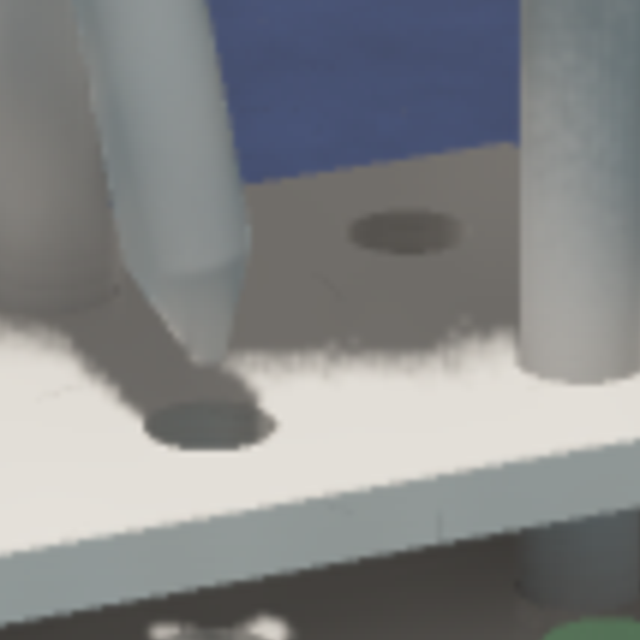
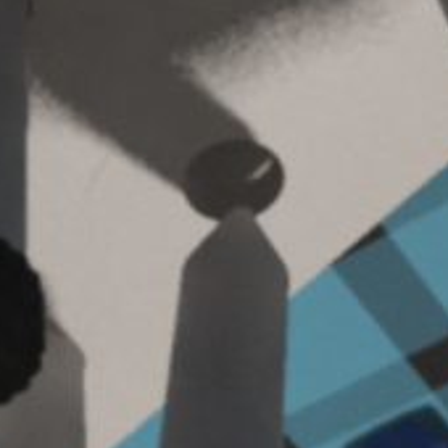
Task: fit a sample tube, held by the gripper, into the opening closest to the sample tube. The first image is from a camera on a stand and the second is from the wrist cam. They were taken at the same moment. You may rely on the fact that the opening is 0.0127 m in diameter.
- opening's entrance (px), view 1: (210, 425)
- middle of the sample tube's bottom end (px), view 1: (209, 359)
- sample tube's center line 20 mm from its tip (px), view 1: (170, 160)
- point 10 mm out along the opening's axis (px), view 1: (208, 327)
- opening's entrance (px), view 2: (233, 182)
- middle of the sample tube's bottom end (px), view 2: (240, 216)
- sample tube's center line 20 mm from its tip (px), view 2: (230, 335)
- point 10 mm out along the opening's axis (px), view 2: (243, 233)
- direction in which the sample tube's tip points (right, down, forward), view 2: [0.13, -0.66, 0.74]
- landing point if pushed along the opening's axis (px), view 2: (233, 182)
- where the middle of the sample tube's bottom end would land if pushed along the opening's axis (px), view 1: (209, 425)

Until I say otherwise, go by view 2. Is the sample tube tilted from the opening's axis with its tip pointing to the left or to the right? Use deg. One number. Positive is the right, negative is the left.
9.9

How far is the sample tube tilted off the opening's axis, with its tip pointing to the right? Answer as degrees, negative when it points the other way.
9.9

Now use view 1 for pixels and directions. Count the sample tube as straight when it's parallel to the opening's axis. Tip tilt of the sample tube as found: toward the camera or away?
As found, the tip is tilted 2.8° toward the camera.

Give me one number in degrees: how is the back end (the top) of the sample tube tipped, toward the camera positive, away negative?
-2.8°

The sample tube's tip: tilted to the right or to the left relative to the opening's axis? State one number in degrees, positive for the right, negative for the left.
9.5
